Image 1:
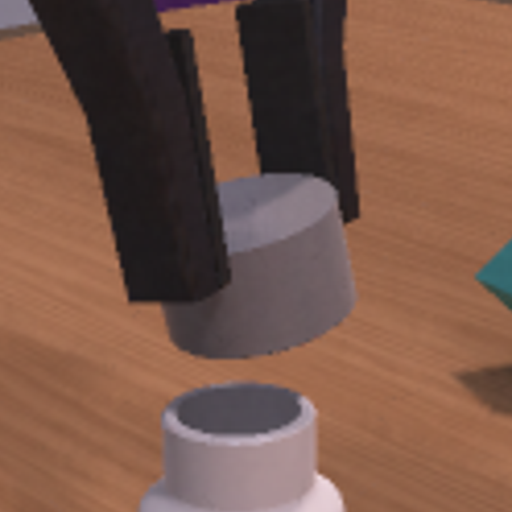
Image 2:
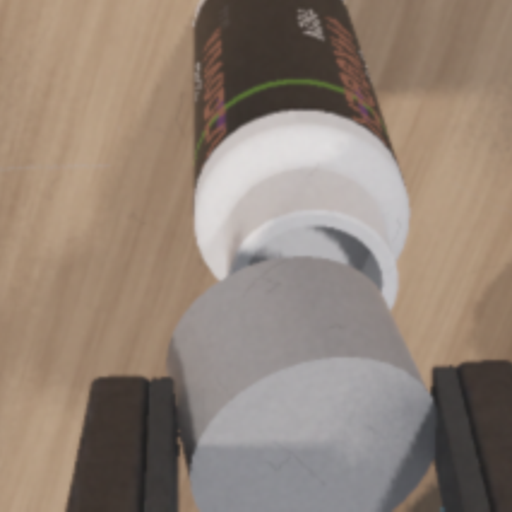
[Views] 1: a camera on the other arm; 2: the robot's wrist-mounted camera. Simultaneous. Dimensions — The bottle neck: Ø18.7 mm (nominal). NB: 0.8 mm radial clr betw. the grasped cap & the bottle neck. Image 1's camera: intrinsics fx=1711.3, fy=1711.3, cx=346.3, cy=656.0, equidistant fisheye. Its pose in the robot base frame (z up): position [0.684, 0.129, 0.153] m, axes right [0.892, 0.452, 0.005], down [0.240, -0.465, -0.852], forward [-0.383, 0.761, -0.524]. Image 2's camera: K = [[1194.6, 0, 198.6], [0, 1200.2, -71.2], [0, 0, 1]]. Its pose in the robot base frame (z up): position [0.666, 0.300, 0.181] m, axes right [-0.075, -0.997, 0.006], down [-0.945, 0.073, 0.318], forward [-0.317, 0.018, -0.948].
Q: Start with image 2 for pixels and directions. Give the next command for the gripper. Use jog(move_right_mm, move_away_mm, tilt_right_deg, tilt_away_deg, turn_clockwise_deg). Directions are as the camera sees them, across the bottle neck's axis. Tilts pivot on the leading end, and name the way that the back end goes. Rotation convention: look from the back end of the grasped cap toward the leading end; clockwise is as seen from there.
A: jog(4.2, 1.4, -9, -8, 0)
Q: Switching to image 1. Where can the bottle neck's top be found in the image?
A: [238, 410]
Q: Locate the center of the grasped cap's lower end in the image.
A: [262, 314]
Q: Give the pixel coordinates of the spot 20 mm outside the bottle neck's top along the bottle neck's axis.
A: [234, 253]
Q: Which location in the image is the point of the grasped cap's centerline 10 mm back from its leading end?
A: [245, 239]
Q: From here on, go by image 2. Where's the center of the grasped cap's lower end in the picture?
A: [279, 347]
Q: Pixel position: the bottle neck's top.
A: [312, 286]
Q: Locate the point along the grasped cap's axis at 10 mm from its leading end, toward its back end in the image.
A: [306, 426]
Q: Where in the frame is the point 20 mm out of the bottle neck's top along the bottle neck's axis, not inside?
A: [333, 416]
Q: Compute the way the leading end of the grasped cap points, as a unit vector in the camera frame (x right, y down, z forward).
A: [-0.19, -0.41, 0.89]
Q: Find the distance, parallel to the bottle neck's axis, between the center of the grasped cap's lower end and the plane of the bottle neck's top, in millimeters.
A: 11.2 mm
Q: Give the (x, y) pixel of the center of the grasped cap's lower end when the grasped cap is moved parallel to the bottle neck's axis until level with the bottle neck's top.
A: [272, 280]
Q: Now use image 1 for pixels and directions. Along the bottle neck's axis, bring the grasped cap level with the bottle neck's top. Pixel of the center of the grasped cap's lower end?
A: [264, 399]
